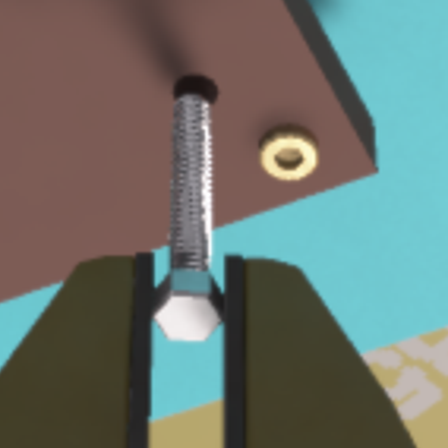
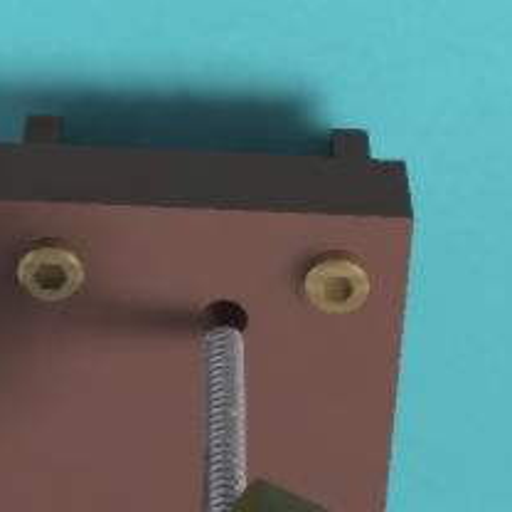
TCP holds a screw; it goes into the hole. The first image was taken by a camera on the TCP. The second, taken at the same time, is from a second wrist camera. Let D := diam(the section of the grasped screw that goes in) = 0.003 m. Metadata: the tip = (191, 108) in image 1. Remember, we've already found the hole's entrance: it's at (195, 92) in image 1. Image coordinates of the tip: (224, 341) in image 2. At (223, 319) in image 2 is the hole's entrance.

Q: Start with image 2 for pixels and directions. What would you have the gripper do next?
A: It's lined up and straight, so push it straight in.
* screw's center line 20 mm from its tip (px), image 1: (188, 276)
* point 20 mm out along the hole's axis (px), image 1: (191, 259)
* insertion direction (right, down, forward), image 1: [0.05, -0.58, 0.81]
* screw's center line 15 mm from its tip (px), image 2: (224, 501)
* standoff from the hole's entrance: 1.9 mm
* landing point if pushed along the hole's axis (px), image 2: (224, 323)
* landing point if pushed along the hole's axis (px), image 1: (191, 93)
